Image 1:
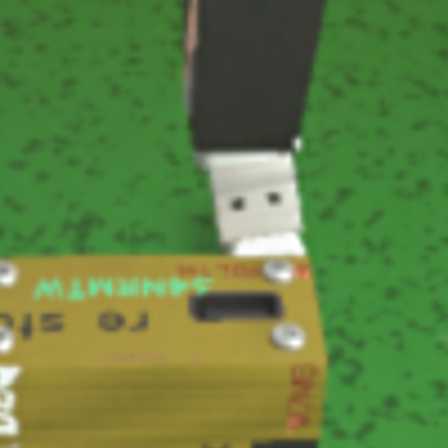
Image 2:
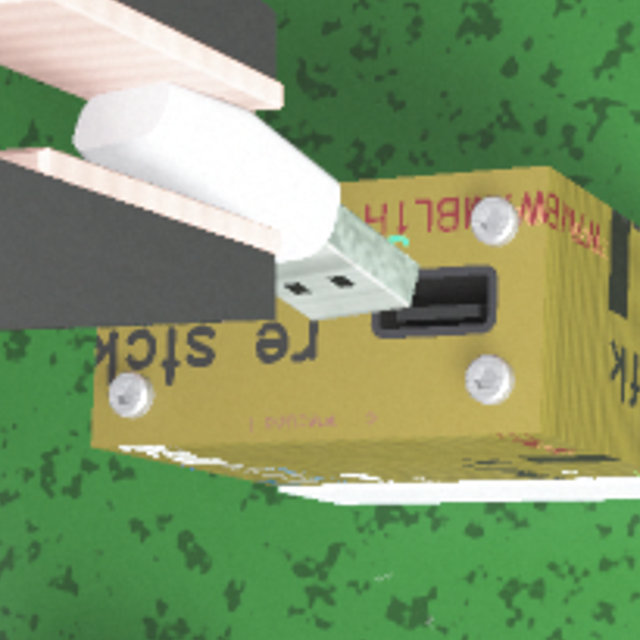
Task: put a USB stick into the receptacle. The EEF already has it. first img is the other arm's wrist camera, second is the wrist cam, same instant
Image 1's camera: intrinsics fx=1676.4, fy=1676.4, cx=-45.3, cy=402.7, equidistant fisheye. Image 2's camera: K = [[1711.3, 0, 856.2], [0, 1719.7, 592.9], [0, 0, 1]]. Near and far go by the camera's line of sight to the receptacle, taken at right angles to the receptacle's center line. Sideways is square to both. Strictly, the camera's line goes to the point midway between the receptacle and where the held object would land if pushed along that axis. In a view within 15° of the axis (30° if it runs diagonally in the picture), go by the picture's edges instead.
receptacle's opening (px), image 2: (433, 302)
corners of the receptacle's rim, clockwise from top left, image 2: (381, 280), (489, 274), (487, 324), (379, 329)
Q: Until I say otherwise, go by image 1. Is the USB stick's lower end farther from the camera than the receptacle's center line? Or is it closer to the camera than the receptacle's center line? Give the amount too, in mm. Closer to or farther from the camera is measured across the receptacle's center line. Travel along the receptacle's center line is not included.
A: closer, 2.8 mm
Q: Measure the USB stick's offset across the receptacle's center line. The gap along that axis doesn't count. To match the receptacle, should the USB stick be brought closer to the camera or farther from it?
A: Farther
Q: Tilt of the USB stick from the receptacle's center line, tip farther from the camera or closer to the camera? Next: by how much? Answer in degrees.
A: closer, 15 degrees
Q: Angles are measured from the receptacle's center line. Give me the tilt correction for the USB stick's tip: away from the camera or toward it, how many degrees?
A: Away from the camera, 15°
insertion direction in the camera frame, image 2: [0.29, 0.07, 0.95]
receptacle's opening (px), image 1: (236, 306)
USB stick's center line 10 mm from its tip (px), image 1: (250, 168)
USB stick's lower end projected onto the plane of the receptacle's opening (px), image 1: (255, 319)
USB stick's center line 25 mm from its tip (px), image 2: (160, 143)
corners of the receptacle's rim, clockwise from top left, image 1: (194, 296), (275, 296), (278, 316), (196, 317)
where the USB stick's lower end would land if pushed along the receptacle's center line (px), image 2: (455, 331)
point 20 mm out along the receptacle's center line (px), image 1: (241, 199)
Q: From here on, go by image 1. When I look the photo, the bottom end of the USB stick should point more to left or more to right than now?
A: left
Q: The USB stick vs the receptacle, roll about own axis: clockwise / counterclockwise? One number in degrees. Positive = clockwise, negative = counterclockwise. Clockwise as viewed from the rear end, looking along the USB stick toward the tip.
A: 0
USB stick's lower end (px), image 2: (367, 294)
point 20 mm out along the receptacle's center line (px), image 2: (319, 251)
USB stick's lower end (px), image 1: (260, 233)
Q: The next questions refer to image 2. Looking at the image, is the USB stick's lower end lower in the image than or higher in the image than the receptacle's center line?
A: lower
